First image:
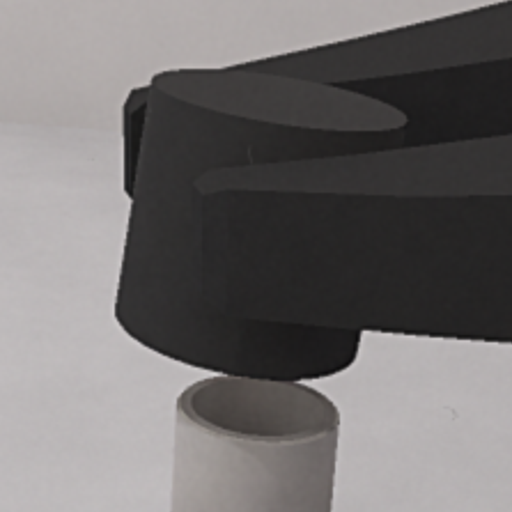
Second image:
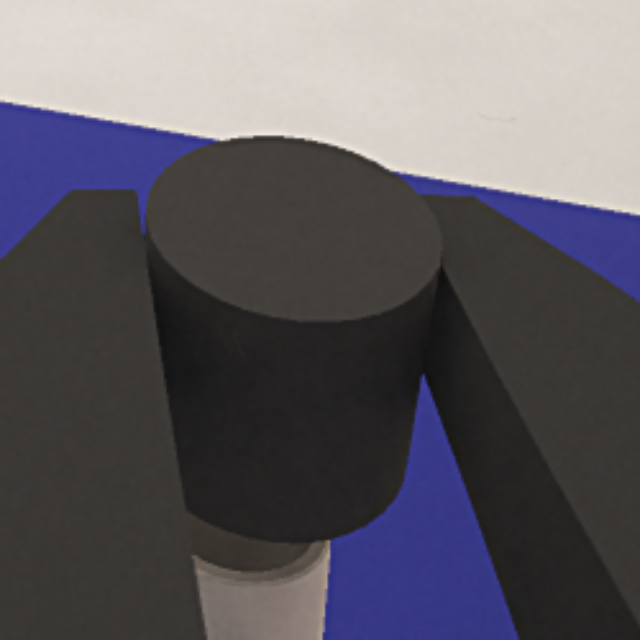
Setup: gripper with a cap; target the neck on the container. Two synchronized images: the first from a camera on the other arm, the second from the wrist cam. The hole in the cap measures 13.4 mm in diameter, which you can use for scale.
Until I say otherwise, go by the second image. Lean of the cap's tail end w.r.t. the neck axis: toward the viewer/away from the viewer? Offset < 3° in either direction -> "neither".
Toward
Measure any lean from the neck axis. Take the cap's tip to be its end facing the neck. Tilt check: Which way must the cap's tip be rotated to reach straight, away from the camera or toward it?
The tip must be rotated 7° toward the camera.
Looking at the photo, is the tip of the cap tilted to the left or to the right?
To the left.
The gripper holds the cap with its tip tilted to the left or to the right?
The tip is tilted to the left.
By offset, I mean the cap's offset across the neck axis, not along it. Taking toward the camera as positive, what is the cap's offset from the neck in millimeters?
-1.8 mm
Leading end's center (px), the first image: (233, 332)
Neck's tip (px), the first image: (257, 406)
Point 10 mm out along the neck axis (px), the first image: (266, 275)
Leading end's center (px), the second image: (267, 437)
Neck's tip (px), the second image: (239, 517)
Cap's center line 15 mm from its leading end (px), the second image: (288, 251)
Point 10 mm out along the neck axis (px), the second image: (248, 387)
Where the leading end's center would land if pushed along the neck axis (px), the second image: (263, 501)
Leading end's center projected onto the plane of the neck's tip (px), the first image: (229, 397)
